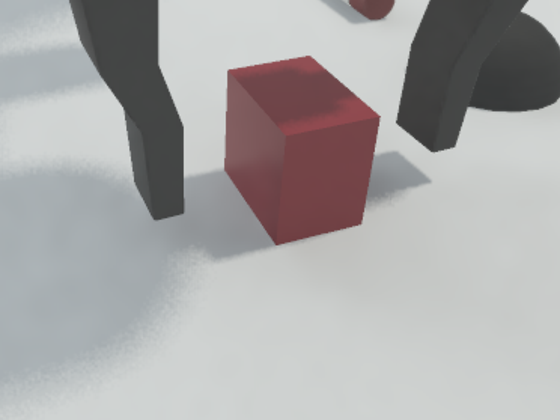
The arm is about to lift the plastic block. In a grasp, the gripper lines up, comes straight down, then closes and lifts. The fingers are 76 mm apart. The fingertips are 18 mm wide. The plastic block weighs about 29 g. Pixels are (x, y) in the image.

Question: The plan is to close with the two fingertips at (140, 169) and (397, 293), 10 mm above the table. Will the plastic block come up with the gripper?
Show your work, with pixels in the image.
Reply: Way in: clear.
The fingers overlap it by 25 mm from their tips.
They meet a corner or a slope.
That's too steep for friction to hold.
Answer: No
